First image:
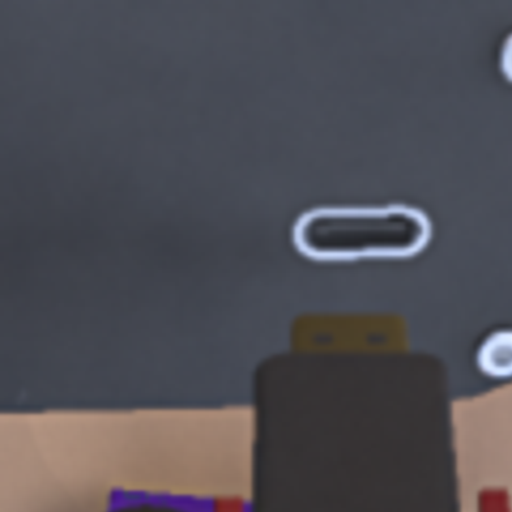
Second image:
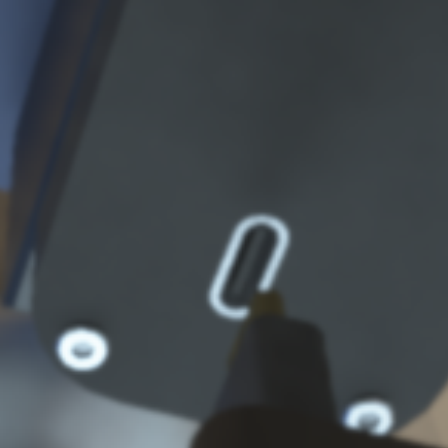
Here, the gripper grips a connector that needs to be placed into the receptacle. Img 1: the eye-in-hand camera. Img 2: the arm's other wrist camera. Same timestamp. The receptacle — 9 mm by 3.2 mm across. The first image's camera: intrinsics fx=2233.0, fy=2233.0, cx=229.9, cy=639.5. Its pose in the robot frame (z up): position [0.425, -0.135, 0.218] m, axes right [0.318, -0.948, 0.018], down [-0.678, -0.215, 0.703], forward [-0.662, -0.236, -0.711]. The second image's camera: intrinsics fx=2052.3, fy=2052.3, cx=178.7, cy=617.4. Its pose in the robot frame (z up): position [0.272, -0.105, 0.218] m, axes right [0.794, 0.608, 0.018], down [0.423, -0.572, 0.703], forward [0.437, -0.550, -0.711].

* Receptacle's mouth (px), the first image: (361, 232)
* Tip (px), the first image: (349, 325)
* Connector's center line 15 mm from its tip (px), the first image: (353, 458)
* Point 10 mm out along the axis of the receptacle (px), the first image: (370, 313)
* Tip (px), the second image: (254, 330)
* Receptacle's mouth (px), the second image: (248, 267)
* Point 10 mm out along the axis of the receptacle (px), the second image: (254, 341)
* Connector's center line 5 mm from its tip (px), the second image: (259, 368)
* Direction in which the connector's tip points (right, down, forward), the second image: [-0.05, -0.68, 0.73]
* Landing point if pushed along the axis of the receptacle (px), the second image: (248, 250)
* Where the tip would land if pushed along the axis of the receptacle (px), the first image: (341, 238)
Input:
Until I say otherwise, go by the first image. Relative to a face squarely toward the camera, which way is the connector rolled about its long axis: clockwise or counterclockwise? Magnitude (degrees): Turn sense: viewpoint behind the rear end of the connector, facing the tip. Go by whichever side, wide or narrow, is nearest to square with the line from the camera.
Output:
Clockwise, 2 deg
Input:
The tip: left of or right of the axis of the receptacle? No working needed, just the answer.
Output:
Left
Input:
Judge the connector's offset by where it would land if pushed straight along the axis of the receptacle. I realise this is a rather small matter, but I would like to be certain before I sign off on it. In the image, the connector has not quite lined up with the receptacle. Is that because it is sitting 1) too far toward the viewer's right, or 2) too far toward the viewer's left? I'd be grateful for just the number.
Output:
2
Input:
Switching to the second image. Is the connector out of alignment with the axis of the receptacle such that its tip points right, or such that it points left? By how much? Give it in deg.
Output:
Left, 2 deg
